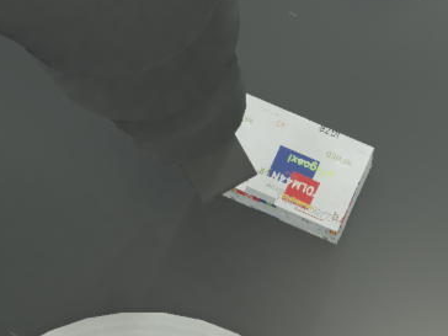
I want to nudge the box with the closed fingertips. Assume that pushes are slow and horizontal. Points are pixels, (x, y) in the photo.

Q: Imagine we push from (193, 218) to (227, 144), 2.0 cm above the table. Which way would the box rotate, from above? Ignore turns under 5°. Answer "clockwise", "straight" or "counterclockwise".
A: clockwise
